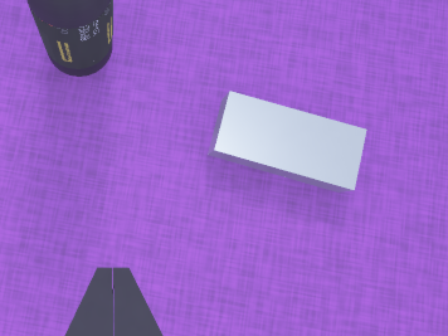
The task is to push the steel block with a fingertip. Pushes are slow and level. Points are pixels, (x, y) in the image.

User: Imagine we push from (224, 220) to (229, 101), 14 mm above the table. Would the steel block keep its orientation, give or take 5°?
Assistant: No.

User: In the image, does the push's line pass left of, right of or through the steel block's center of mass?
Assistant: Left of it

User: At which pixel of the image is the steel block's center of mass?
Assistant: (284, 142)

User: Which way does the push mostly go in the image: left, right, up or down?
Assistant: up
